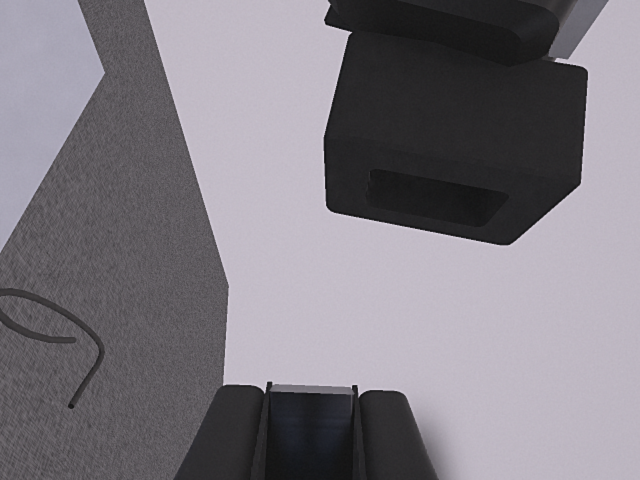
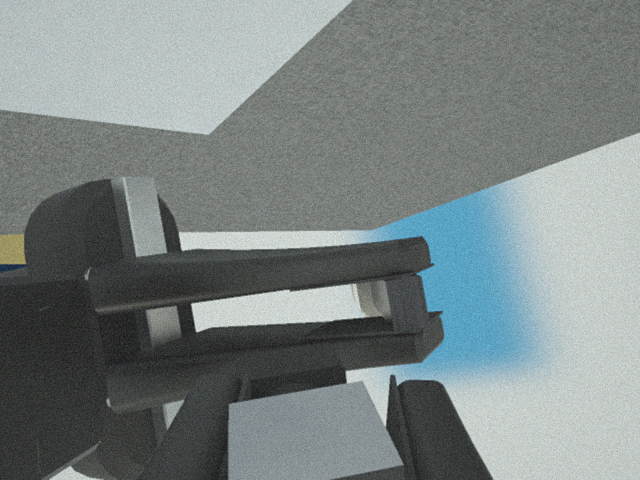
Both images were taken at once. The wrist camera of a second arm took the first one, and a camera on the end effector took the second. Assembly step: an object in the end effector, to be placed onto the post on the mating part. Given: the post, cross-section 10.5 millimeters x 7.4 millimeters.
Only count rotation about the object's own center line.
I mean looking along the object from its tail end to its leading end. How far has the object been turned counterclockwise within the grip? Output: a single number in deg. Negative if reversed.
8
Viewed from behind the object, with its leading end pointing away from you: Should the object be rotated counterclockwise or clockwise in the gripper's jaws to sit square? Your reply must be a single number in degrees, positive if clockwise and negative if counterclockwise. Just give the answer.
8
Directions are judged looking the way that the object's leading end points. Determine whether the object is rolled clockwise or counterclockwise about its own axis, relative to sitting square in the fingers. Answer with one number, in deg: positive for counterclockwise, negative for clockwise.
8
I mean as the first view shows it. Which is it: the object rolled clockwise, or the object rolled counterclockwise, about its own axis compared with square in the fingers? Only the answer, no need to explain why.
Clockwise
